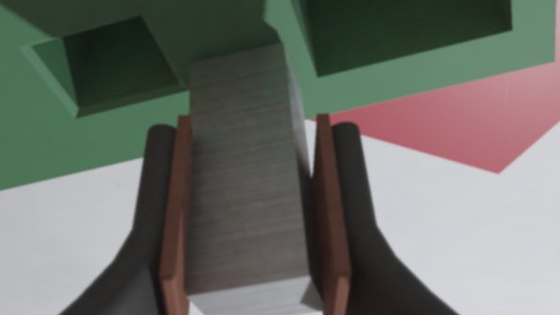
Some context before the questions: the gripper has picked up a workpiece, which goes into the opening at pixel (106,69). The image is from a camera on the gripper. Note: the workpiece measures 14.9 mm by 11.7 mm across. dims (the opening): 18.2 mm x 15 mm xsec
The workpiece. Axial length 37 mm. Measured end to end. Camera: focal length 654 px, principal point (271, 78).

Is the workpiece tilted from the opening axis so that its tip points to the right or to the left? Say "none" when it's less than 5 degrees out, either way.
none
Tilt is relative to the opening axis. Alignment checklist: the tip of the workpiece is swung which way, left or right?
left
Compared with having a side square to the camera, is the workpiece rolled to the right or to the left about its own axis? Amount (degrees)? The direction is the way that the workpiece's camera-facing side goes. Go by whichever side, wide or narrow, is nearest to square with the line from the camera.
14 degrees left
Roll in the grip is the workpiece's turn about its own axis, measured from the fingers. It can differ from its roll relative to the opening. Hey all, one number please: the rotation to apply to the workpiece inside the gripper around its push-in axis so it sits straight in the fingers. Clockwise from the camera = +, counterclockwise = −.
15°
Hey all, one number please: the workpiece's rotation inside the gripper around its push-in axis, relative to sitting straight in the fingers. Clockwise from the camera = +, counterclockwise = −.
-15°
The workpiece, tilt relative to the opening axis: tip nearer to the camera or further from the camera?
Nearer
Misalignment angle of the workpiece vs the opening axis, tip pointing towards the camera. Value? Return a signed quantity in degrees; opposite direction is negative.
5
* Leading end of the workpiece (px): (247, 76)
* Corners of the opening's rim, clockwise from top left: (28, 50), (140, 20), (179, 87), (77, 113)
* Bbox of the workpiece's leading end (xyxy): [189, 42, 300, 107]
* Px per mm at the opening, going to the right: 6.6
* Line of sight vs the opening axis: 45 degrees
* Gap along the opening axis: 0.7 mm
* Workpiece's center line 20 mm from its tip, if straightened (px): (250, 179)
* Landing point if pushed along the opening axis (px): (246, 73)
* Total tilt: 5 degrees
